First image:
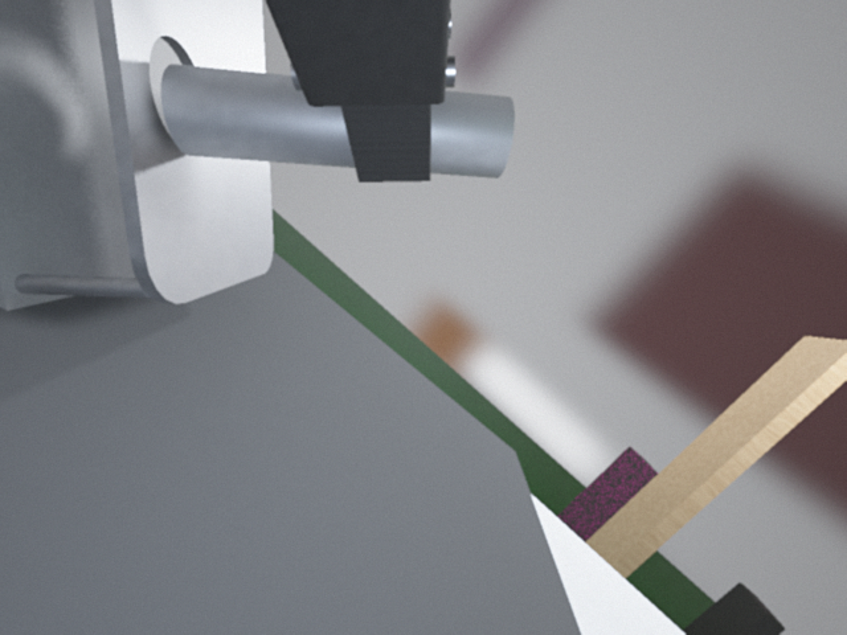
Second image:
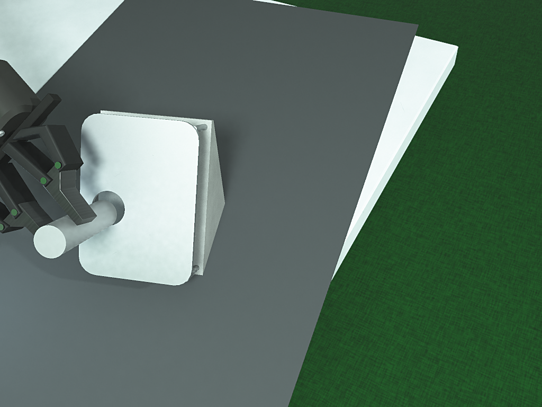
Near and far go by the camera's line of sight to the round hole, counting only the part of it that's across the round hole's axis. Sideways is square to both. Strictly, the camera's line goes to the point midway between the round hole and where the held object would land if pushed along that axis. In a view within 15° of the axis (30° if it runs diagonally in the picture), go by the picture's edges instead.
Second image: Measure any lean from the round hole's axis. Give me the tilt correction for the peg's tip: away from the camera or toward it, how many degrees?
Toward the camera, 2°

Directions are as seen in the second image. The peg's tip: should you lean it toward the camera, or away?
toward

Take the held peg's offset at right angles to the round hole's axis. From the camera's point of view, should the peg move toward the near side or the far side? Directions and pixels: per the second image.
Toward the near side.

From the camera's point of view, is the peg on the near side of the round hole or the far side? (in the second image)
The far side.

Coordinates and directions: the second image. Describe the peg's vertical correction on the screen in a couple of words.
Move it up
